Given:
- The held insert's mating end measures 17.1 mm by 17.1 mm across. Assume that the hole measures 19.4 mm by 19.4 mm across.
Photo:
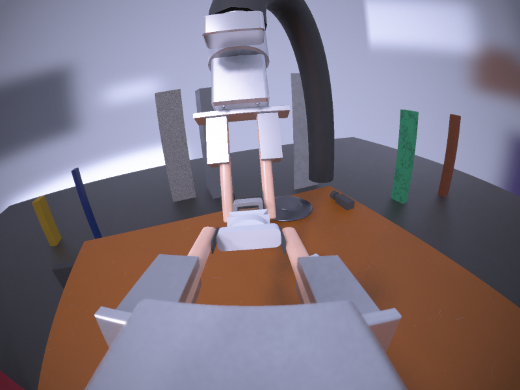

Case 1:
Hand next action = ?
It's lined up and straight, so push it straight in.
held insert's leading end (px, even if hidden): x=249, y=216
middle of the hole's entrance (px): x=249, y=216
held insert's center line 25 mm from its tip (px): x=249, y=225
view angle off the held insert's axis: 17°
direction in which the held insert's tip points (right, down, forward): [-0.04, -0.19, 0.98]
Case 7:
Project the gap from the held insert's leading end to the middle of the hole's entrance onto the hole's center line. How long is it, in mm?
Can't tell exactly at this size: probably 0 to 10 mm. A closer look would help.
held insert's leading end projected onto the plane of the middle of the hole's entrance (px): x=249, y=216
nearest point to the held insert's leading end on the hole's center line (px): x=249, y=216
